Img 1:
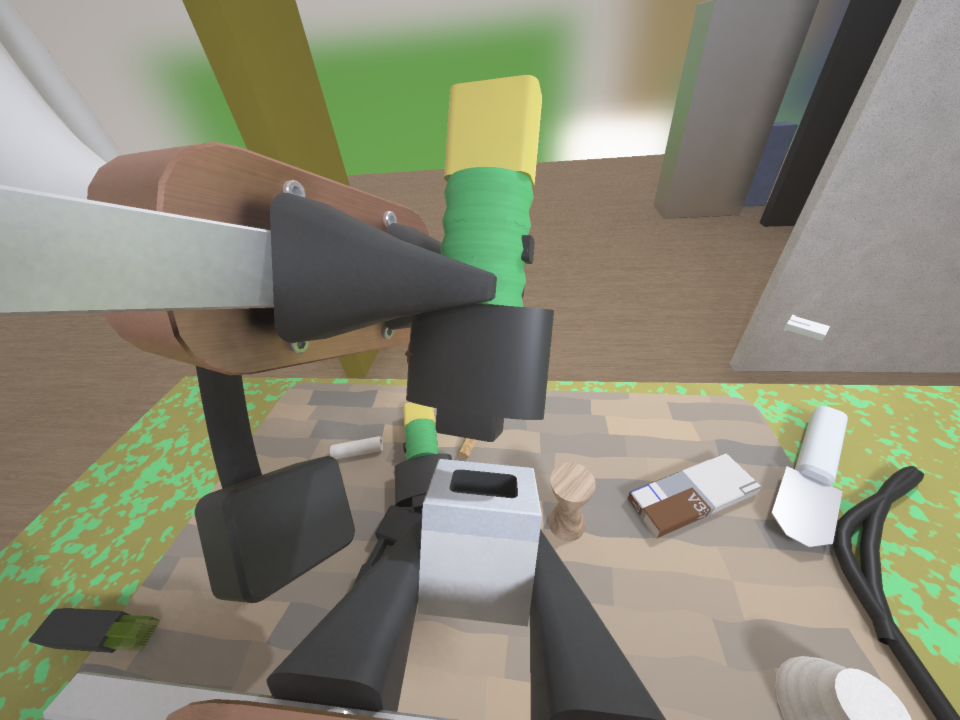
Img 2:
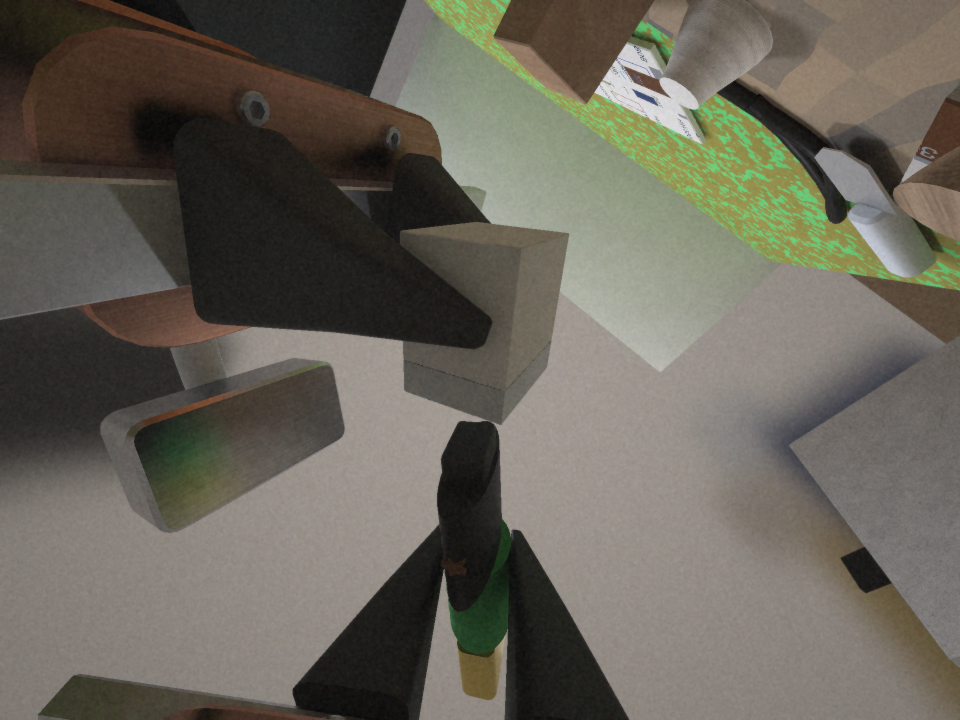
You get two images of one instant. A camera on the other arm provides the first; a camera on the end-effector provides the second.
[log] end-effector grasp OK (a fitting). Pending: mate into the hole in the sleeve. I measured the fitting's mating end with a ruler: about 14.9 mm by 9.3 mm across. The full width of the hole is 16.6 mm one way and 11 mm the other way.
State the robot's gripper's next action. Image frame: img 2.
Swing the fitting's tail end 7° left and 3° to the far side, pivoting on its tip. Turn it 15° counterclockwise, as seen from its tail end. Move the fitting 1.6 mm right and 4.4 mm to the far side. Then slide it straight in.
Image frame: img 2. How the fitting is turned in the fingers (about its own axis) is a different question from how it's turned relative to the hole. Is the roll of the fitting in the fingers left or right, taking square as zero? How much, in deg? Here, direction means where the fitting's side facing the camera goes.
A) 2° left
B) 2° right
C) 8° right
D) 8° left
D
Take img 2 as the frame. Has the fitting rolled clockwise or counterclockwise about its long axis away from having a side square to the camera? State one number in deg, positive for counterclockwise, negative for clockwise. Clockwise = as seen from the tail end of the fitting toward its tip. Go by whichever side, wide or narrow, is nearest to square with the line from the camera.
16
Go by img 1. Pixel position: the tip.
(469, 433)
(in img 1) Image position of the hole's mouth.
(484, 482)
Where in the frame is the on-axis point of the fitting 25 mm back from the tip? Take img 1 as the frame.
(477, 330)
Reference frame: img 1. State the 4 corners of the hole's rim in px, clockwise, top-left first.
(454, 468), (516, 474), (518, 499), (448, 491)
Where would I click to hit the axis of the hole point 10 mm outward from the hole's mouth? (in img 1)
(487, 445)
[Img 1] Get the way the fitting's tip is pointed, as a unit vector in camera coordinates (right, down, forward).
[-0.08, 0.99, 0.08]
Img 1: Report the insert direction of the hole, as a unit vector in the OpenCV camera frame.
[-0.08, 0.97, 0.21]
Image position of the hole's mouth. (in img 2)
(481, 379)
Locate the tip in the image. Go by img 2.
(469, 439)
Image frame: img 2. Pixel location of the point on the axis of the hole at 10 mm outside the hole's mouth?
(478, 418)
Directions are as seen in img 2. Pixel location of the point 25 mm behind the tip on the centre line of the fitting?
(475, 524)
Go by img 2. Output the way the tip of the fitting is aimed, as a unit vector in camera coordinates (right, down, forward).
[-0.05, -0.92, -0.38]
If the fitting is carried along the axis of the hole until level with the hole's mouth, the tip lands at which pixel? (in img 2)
(473, 389)
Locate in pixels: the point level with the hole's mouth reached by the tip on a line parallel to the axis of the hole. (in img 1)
(465, 480)
